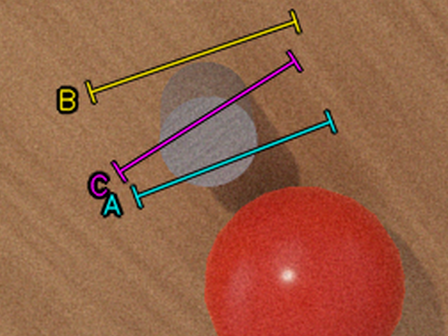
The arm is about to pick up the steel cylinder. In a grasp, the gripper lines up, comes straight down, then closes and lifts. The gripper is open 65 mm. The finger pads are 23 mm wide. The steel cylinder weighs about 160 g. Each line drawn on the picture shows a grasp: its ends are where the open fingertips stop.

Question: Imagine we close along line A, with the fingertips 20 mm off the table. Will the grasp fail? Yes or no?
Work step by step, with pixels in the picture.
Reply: Open fingertips: [136, 196] and [330, 121]
Way in: clear.
The fingers overlap it by 11 mm from their tips.
Width at the pads: 27 mm
Once gripped, the pads press on it about 10° from head-on.
Weight: about 160 g
Center of mass: [206, 122], 9 mm horizontally from the middle of where it's gripped
The pads can hold that.
Answer: No
